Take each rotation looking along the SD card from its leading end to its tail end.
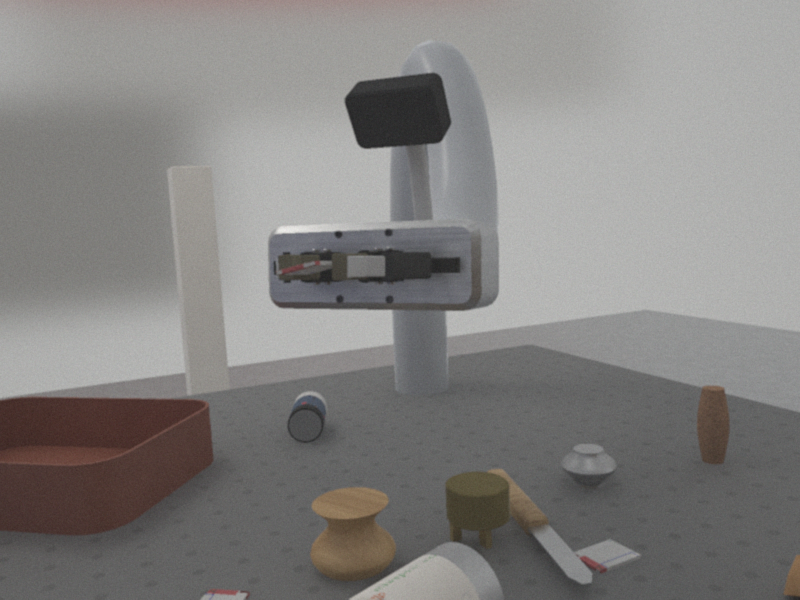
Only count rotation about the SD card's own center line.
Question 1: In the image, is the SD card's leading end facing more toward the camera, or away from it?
Toward
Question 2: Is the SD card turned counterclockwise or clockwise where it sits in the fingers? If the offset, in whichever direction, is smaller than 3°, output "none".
Counterclockwise
